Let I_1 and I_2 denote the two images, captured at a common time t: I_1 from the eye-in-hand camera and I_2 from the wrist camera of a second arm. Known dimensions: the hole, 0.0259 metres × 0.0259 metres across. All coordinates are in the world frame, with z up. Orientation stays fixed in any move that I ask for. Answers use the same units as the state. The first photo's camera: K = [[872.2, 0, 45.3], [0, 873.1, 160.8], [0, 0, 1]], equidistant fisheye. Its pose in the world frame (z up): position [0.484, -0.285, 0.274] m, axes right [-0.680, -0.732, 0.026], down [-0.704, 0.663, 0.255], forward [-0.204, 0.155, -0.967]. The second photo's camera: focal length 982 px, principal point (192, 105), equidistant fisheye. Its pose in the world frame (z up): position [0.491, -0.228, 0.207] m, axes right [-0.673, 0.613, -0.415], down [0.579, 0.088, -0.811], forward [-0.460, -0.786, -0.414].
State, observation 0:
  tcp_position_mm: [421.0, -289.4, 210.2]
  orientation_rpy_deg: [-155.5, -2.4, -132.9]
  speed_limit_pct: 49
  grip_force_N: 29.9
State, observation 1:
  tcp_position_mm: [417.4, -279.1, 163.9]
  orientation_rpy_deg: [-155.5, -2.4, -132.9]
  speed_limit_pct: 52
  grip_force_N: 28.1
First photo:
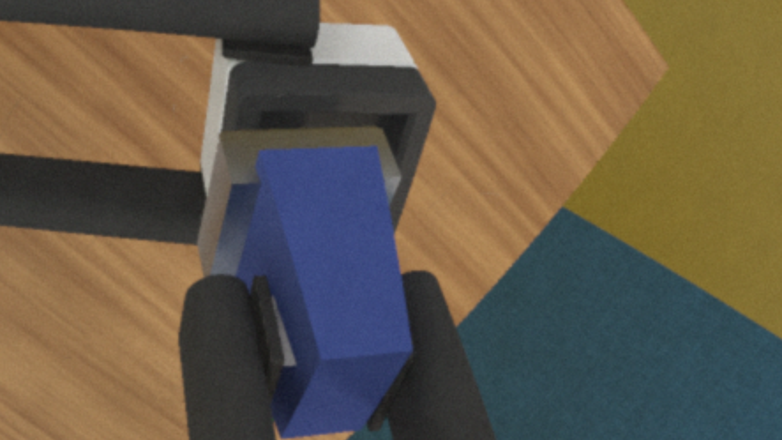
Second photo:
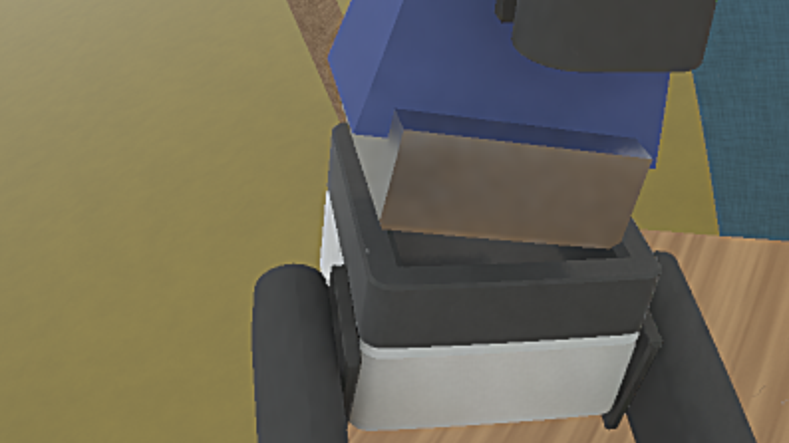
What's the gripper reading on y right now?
-279.1
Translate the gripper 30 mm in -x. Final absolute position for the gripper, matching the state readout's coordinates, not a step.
[387.4, -279.1, 163.9]
